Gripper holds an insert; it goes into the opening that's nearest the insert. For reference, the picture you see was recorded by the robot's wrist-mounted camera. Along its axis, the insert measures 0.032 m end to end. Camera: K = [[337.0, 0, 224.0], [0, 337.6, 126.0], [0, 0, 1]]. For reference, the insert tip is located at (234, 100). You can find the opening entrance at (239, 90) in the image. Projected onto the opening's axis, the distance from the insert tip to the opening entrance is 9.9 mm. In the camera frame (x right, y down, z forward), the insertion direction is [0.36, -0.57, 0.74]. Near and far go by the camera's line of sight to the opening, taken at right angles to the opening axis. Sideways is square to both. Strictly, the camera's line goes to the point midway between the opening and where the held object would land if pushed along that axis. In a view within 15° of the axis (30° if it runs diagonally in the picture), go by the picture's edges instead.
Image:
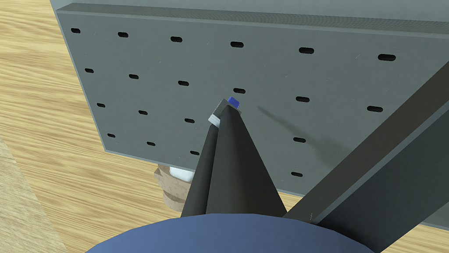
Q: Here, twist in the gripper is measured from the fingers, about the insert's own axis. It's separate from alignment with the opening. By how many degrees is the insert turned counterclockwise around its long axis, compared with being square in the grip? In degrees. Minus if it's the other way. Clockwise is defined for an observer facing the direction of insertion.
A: 0
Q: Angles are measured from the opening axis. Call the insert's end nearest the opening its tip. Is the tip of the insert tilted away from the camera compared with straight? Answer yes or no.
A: yes
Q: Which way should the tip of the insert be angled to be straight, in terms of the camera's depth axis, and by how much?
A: Toward the camera, 20°
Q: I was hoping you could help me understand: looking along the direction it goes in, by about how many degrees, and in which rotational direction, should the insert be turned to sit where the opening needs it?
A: 36° counterclockwise
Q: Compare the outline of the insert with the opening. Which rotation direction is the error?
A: Clockwise
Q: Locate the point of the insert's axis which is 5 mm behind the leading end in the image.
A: (232, 104)
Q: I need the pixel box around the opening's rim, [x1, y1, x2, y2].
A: [233, 88, 245, 93]
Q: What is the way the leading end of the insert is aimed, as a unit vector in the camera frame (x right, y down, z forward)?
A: [0.18, -0.34, 0.92]
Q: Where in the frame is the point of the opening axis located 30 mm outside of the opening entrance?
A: (215, 127)
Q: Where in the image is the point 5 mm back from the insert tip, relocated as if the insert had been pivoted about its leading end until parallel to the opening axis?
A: (230, 106)
